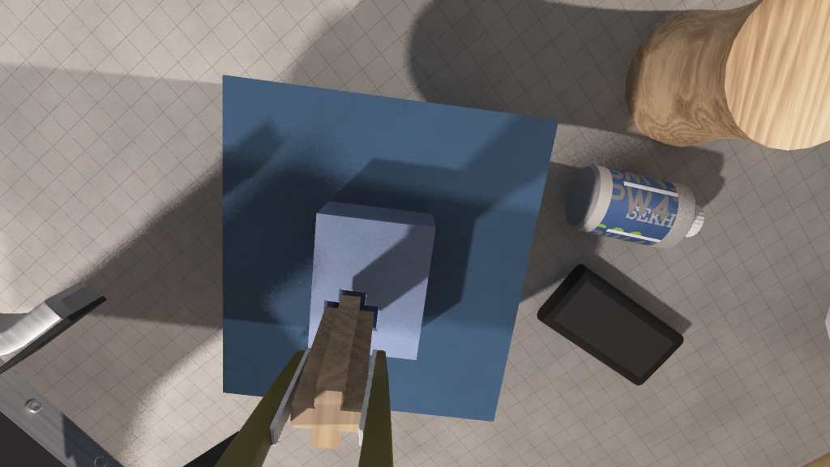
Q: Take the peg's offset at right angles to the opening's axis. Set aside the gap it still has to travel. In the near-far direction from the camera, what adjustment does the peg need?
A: Move it farther from the camera.
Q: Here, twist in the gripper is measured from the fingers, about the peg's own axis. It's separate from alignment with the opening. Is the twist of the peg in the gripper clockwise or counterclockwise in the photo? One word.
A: clockwise
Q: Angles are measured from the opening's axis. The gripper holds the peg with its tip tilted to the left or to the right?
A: The tip is tilted to the left.
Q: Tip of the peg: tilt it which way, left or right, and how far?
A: 3° to the right
